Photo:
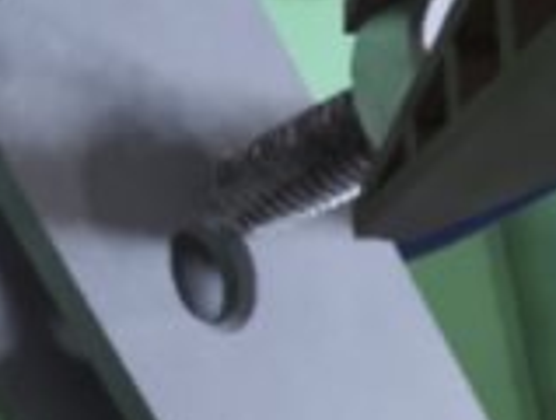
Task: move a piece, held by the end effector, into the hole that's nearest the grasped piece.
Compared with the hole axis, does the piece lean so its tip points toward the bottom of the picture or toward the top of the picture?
Down
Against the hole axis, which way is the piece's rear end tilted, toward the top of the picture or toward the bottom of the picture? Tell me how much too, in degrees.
Up, 5.0°
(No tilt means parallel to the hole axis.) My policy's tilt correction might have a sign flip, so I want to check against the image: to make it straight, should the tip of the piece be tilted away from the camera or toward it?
The tip should be tilted toward the camera.
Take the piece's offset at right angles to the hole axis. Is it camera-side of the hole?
No.
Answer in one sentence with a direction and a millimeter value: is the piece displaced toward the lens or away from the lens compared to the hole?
It is displaced 6.1 mm away from the lens.
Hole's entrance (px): [214, 271]
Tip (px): [243, 195]
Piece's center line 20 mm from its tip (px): [364, 135]
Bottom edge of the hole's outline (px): [231, 320]
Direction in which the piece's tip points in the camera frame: [-0.54, 0.27, 0.80]
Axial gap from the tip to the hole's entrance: 3.4 mm
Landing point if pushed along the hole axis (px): [223, 202]
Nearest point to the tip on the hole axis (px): [235, 264]
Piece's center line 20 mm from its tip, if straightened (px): [375, 147]
